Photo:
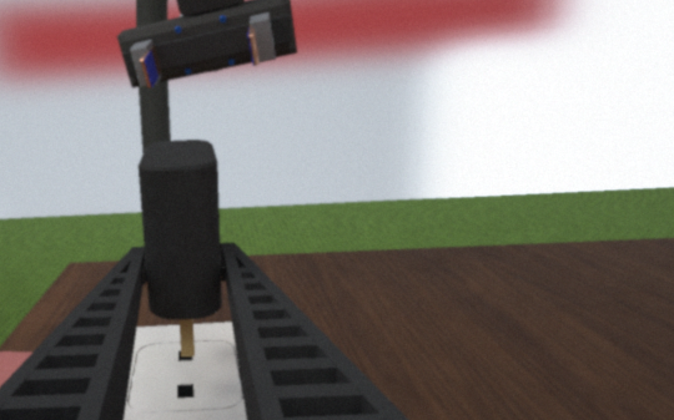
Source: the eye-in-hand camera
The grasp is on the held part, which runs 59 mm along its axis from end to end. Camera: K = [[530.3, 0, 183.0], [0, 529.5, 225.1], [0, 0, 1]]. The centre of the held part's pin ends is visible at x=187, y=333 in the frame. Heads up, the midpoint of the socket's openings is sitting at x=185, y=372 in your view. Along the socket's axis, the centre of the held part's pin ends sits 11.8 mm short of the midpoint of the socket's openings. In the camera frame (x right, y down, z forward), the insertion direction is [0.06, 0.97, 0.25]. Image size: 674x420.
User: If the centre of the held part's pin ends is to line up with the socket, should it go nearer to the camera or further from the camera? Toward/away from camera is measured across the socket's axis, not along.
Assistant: nearer
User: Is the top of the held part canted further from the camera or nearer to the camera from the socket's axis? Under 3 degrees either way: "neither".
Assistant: nearer
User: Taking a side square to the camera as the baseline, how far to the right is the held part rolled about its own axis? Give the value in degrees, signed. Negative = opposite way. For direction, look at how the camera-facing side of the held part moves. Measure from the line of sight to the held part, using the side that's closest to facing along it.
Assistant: -1.2
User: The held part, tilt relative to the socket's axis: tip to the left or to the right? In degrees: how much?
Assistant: left, 0.7 degrees
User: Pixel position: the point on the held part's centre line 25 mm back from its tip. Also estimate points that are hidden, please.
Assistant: x=184, y=261
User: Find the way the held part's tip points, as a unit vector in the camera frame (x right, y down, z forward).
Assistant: [0.05, 0.95, 0.31]
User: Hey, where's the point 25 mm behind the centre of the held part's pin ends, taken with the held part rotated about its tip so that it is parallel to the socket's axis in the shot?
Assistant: x=182, y=259
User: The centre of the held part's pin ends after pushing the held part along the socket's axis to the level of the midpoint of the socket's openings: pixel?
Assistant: x=190, y=366
